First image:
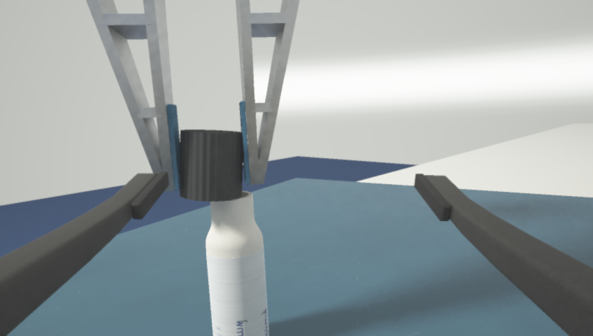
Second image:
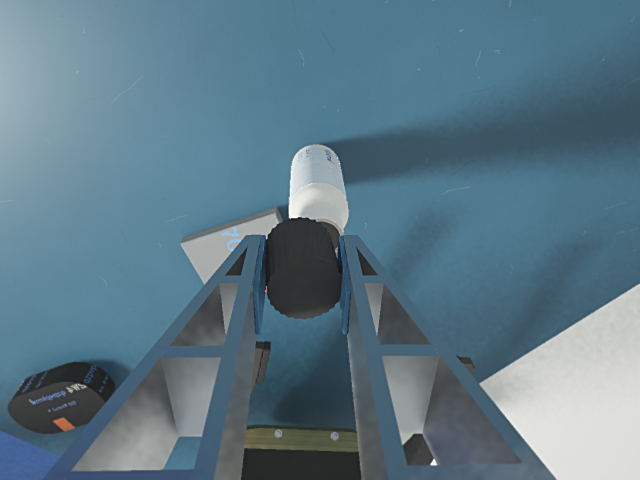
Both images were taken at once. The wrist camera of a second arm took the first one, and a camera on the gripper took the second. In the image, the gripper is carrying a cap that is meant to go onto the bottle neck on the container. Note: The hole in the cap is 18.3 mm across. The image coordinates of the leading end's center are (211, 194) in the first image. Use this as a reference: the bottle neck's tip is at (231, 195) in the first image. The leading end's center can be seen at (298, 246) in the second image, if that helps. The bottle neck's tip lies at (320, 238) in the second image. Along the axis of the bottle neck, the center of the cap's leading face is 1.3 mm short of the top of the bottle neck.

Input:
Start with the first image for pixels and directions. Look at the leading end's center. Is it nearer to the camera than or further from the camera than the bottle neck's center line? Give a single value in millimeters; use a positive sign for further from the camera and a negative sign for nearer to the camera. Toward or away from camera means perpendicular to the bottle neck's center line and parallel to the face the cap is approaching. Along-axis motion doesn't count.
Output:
-2.3

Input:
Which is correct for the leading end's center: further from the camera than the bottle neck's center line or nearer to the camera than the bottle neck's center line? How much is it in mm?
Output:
Nearer, 2.3 mm

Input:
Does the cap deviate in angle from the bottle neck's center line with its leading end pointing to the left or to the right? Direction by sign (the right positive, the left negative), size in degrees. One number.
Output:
-6

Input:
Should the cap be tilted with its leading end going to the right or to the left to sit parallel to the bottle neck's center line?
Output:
Right
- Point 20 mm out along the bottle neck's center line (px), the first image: (227, 145)
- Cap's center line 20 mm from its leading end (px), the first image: (212, 143)
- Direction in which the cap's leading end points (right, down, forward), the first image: [-0.05, 0.99, 0.13]
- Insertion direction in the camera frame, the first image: [0.05, 0.99, 0.15]
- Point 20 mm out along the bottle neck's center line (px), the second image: (322, 271)
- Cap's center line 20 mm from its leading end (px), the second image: (304, 280)
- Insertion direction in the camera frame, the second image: [-0.03, -0.52, 0.85]
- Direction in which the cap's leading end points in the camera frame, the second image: [-0.13, -0.52, 0.85]
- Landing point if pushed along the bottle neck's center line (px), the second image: (298, 244)
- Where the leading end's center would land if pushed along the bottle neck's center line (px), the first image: (211, 198)
